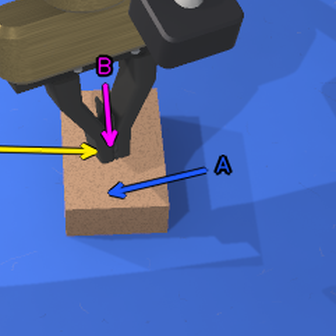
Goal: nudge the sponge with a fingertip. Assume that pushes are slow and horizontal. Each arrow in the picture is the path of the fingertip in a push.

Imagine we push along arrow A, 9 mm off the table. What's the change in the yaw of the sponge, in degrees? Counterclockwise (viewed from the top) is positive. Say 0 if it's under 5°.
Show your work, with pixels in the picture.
The push goes from (204, 170) to (111, 192).
In the picture, it goes mostly left.
The center of mass is at (112, 160).
The push's line passes below the center of mass.
Pushing left, below the center of mass, turns it clockwise.
Answer: -34
